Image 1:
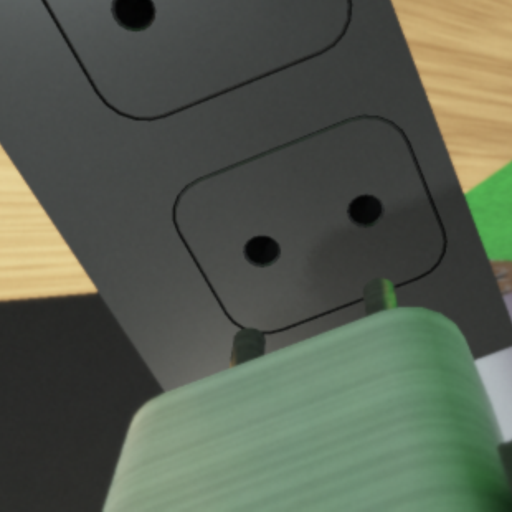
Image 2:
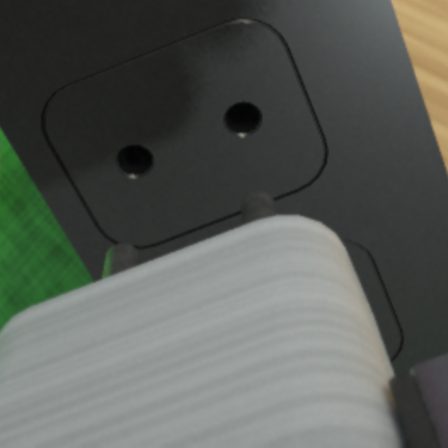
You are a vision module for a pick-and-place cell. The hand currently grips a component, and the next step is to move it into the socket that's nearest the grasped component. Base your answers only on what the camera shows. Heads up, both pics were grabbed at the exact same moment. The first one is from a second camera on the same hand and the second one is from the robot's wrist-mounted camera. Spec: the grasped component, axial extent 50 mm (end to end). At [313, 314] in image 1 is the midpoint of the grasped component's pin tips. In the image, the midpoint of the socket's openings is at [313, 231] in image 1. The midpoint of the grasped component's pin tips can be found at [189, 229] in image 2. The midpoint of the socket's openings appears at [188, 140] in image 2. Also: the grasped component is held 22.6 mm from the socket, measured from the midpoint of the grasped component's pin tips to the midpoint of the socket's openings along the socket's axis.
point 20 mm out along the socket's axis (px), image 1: [315, 305]
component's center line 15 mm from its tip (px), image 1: [315, 397]
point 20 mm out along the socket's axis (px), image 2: [188, 214]
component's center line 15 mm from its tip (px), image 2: [190, 313]
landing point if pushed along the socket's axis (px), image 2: [190, 143]
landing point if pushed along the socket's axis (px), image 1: [312, 228]
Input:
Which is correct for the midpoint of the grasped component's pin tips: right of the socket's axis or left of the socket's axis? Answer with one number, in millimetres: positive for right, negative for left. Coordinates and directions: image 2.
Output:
0.2
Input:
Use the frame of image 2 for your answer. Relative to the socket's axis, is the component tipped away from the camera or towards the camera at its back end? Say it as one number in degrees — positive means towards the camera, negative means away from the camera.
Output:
0
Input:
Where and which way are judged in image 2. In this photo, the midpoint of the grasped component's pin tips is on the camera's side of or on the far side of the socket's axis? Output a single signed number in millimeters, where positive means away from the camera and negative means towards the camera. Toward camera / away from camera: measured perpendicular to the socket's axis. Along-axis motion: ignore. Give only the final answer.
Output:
0.5
